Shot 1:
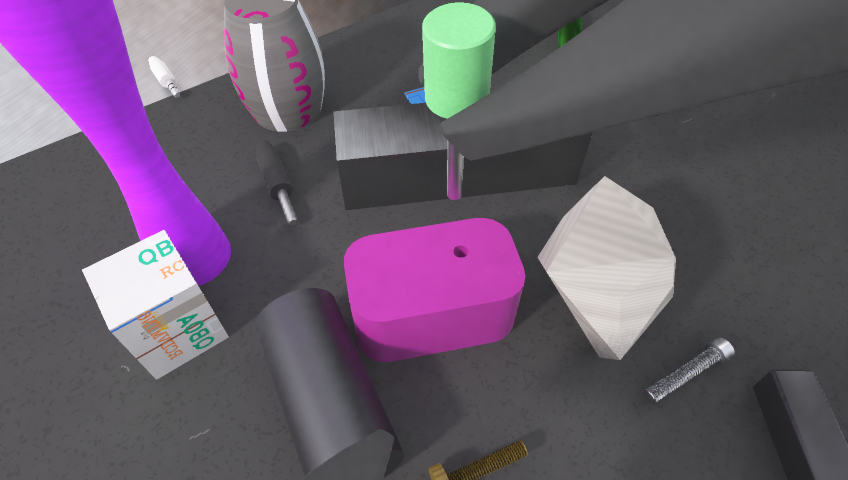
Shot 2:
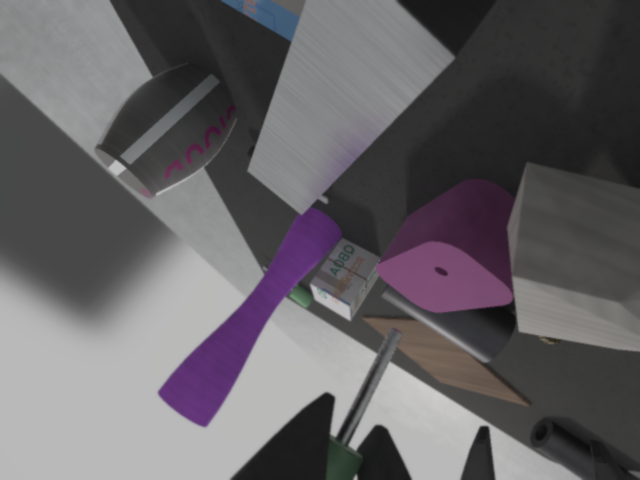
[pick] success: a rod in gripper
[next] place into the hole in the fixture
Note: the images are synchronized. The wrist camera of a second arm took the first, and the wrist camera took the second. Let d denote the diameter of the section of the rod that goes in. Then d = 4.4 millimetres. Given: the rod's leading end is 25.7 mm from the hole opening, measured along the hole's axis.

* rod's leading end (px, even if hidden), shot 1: (454, 195)
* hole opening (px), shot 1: (460, 251)
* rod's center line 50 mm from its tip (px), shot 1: (458, 54)
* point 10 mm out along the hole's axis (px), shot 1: (462, 232)
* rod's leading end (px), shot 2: (396, 330)
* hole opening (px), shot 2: (441, 271)
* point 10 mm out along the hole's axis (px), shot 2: (428, 294)
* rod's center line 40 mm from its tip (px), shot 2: (337, 451)
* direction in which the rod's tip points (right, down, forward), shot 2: [0.50, -0.81, 0.31]
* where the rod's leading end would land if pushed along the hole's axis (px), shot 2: (431, 269)
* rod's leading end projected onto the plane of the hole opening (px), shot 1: (451, 247)
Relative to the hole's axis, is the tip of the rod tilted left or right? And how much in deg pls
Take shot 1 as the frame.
right, 1°
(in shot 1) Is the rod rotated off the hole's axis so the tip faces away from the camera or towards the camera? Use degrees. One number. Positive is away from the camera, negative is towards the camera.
5
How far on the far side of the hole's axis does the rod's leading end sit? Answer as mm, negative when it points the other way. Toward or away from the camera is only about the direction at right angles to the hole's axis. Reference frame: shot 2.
2
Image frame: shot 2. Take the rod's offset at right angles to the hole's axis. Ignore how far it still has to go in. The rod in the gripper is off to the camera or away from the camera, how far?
Away from the camera, 2 mm.
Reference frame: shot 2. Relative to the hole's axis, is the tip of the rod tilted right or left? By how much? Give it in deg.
left, 3°
